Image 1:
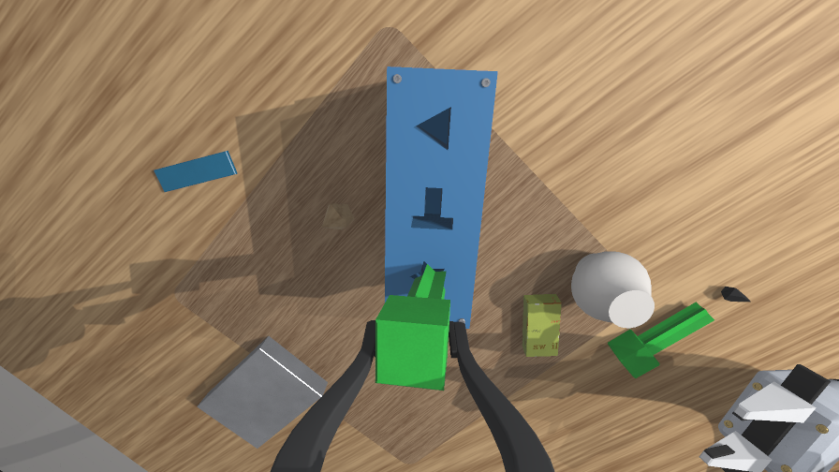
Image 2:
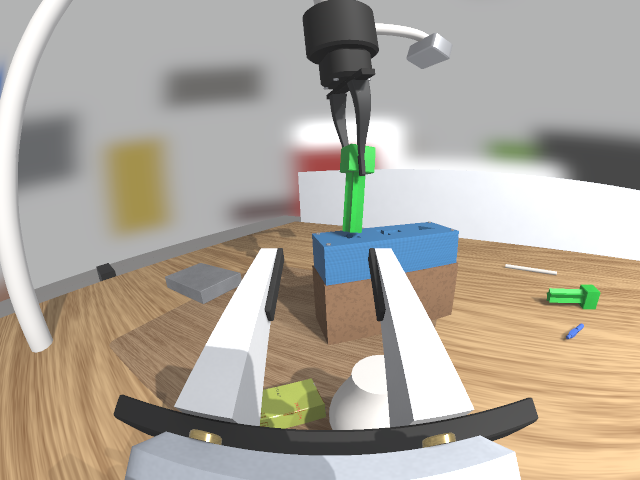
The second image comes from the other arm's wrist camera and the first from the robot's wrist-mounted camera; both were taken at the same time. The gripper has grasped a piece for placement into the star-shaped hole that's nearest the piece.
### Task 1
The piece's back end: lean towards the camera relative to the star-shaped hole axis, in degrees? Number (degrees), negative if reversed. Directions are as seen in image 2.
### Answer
-7
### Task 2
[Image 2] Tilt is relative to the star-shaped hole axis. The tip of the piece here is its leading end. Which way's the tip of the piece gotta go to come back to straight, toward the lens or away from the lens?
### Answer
Away
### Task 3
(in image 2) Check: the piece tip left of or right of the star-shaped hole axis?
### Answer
Right
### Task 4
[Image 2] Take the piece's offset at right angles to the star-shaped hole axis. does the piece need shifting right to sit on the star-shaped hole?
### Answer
no
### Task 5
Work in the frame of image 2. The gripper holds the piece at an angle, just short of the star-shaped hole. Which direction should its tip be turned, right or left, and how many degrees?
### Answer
Right, 5 degrees
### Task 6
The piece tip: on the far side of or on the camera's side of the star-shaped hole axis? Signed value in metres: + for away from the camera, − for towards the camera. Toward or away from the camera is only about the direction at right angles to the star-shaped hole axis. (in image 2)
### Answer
-0.0016
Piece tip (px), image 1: [431, 279]
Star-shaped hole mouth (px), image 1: [428, 277]
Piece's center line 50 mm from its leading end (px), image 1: [421, 315]
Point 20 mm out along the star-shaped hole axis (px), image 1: [427, 293]
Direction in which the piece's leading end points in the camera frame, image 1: [0.13, -0.22, 0.97]
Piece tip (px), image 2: [352, 231]
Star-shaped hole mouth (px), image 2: [351, 235]
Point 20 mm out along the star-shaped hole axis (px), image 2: [350, 216]
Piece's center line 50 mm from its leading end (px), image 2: [355, 182]
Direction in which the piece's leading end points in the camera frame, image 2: [-0.06, 0.99, 0.14]
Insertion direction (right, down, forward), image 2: [0.04, 0.97, 0.25]
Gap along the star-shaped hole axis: 0.0046 m
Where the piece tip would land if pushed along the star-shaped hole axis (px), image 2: [352, 236]
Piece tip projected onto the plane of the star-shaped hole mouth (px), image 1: [432, 276]
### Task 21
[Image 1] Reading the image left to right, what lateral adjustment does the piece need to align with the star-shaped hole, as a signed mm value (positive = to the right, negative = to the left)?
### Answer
-2.0 mm
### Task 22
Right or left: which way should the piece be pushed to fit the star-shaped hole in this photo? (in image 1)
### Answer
It should be pushed to the left.
